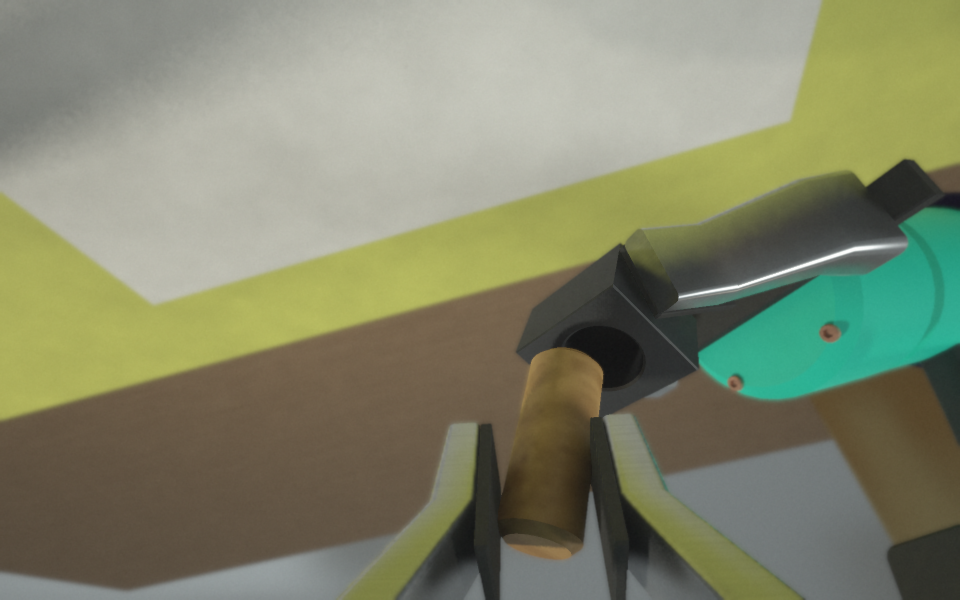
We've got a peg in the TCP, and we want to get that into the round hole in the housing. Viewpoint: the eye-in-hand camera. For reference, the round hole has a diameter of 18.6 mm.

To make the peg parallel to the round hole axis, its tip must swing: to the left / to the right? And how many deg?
Right, 3°
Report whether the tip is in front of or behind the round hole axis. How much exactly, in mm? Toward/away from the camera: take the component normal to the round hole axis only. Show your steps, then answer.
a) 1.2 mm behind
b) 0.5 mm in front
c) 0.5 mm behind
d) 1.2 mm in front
Tip at (567, 364), round hole at (601, 359)
Gap along the axis ≈ 2.9 mm
Pushed straight in, it lands at (569, 356)
Its miss has a component of 4.0 px away from the viewer
Scale that way ≈ 3.25 px/mm
Offset = 4.0 / 3.25 = 1.2 mm
Answer: a
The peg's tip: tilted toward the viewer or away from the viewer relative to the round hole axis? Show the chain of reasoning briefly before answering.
Tip at (567, 364)
30 mm back along its center line: (546, 486)
If it were straight, that would be at (542, 463)
The difference has a component of 26.1 px away from the viewer
At about 3.27 px/mm, that's 26.1 / 3.27 = 8.0 mm
Its tail end leans asin(8.0 / 30) = 15° that way, so its tip points toward the viewer
Answer: Toward
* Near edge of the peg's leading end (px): (570, 348)
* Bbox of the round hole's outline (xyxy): [562, 327, 643, 389]
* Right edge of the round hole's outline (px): (642, 368)
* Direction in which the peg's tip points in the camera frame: [0.24, -0.74, 0.62]
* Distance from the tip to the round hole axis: 7.6 mm
